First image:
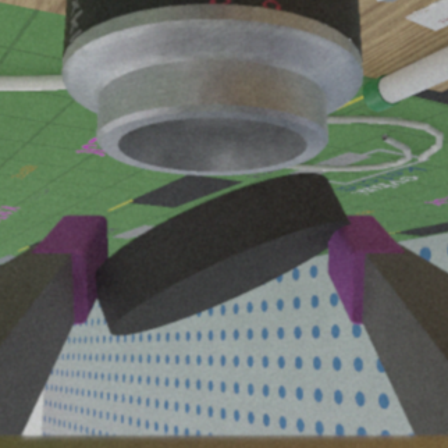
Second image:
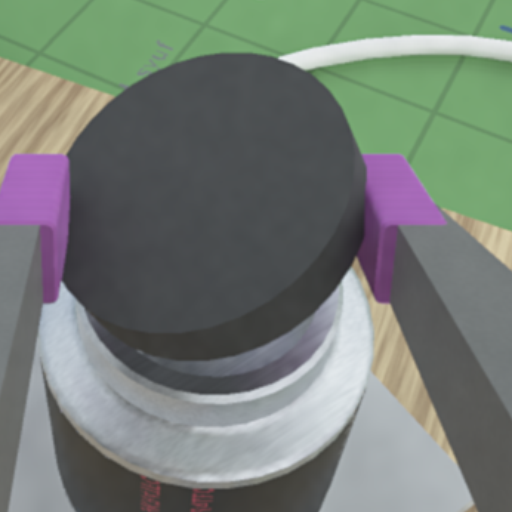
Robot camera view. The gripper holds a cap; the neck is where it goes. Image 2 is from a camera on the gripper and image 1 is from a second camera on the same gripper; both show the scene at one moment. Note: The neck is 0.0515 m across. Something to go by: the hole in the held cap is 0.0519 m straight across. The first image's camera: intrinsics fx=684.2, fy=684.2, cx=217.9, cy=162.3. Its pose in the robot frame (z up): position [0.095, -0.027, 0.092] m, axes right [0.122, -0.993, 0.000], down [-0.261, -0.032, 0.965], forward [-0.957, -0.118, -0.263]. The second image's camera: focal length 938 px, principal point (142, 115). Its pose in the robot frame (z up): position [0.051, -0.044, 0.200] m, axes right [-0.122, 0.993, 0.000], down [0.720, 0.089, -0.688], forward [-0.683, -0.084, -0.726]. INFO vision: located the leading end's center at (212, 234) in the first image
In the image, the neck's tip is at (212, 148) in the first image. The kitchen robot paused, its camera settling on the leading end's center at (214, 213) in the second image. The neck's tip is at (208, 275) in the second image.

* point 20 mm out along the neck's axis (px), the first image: (212, 237)
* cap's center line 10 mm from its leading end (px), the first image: (231, 276)
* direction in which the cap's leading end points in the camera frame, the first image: [-0.40, -0.86, 0.30]
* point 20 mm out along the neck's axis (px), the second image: (214, 211)
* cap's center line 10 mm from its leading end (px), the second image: (193, 183)
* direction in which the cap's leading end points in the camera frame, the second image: [0.40, 0.58, 0.71]
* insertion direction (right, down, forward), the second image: [0.00, 0.69, 0.73]
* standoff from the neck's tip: 19 mm
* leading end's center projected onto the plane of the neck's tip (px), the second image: (208, 275)
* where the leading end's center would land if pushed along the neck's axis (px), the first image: (212, 148)

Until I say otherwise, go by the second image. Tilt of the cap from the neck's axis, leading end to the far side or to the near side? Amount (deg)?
7° to the far side

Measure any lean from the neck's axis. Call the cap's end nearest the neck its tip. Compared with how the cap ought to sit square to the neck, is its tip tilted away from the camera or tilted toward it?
Away from the camera

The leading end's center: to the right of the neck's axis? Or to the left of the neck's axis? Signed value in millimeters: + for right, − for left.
0

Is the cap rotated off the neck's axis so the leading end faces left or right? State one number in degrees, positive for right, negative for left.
23
